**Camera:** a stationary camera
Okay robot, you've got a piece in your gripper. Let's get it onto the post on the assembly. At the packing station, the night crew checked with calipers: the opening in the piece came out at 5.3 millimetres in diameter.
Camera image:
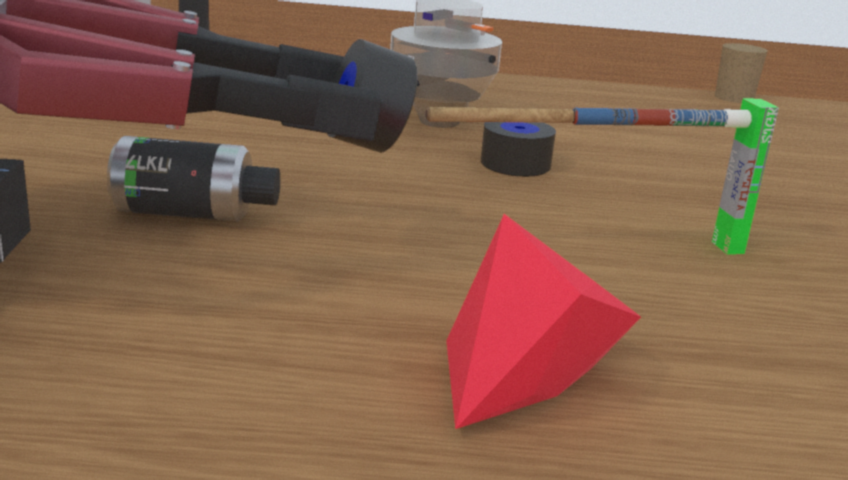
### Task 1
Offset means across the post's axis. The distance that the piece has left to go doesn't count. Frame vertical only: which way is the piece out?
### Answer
Toward the top
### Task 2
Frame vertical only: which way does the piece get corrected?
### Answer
Toward the bottom
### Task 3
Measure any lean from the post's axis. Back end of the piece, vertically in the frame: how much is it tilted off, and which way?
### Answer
17°, up
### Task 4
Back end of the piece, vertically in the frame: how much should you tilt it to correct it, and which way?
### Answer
17°, down
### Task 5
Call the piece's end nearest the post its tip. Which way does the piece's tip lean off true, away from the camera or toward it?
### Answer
Away
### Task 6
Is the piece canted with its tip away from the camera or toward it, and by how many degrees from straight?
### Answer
Tip away from the camera, 9°
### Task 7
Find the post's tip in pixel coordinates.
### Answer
[426, 114]
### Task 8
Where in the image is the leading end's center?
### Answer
[396, 105]
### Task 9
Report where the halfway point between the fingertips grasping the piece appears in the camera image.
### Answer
[365, 97]
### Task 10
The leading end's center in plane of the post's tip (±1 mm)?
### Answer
No
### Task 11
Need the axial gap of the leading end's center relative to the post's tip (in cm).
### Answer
1.07 cm
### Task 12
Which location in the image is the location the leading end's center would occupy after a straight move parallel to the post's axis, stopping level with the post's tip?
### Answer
[426, 106]
